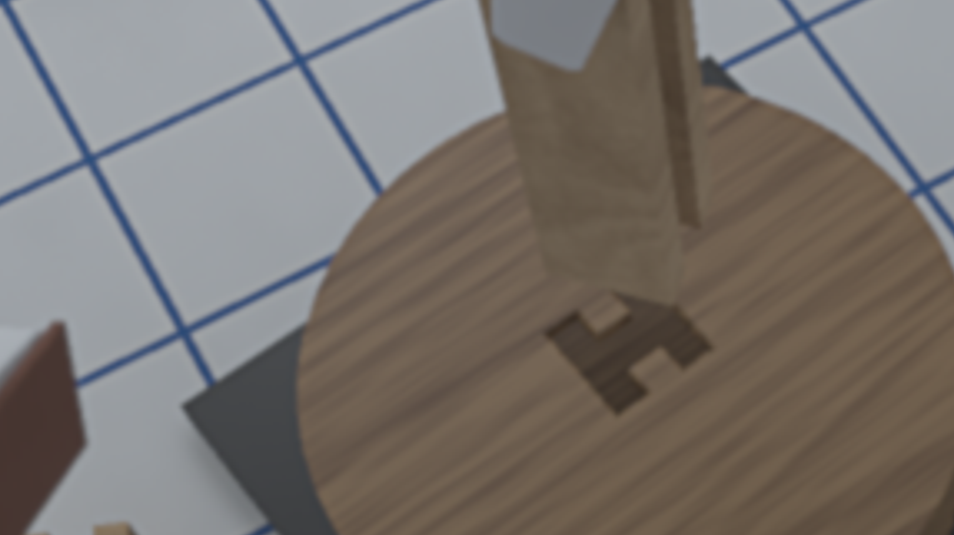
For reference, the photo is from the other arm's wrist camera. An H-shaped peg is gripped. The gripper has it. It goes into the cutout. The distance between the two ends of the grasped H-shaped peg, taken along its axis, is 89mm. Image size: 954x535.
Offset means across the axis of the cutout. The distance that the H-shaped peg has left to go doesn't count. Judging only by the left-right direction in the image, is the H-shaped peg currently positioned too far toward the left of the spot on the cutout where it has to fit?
No
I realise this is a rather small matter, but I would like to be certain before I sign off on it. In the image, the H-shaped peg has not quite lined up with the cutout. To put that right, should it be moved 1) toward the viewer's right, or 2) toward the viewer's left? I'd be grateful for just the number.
2
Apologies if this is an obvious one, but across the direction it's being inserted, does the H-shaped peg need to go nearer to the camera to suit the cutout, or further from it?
further
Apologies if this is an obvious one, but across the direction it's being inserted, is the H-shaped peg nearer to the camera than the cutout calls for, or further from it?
nearer
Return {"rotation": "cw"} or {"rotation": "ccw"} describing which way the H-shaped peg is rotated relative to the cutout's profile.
{"rotation": "ccw"}
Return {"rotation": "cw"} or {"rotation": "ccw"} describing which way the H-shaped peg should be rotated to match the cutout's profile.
{"rotation": "cw"}
